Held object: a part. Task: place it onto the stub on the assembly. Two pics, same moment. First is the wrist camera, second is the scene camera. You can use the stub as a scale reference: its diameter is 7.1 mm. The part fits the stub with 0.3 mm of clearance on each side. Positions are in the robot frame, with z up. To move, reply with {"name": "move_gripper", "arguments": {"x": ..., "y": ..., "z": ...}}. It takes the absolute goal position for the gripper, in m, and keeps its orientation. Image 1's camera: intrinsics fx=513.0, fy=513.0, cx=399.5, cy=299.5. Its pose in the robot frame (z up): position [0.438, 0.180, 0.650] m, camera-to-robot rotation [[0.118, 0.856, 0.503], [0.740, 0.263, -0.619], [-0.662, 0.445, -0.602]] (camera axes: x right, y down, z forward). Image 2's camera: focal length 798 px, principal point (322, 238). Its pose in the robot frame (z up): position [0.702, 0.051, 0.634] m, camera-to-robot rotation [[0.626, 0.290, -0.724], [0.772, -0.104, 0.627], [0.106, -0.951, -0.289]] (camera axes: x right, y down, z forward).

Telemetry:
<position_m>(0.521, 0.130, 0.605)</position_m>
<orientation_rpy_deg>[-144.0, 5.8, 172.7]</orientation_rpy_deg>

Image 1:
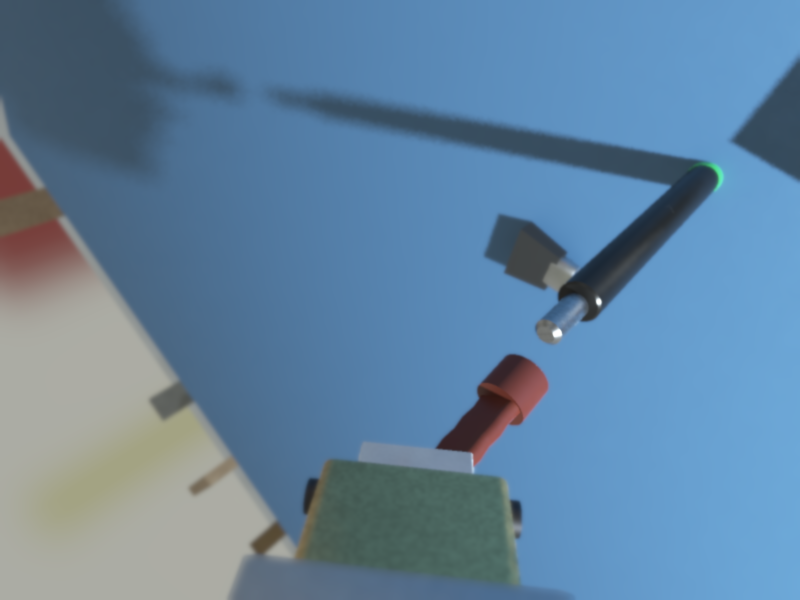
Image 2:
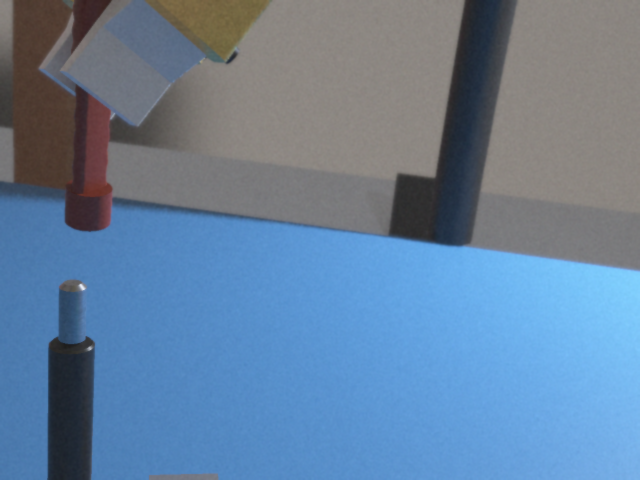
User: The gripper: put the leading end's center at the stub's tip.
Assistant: {"name": "move_gripper", "arguments": {"x": 0.522, "y": 0.126, "z": 0.589}}
